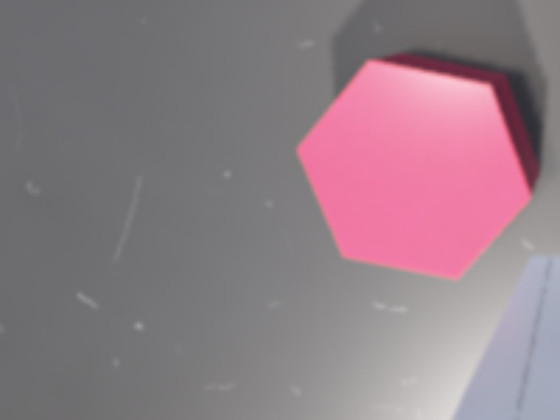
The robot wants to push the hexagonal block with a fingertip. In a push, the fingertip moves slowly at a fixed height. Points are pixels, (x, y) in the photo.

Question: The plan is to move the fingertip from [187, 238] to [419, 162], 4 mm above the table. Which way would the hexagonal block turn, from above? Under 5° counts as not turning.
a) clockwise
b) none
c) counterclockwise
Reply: b
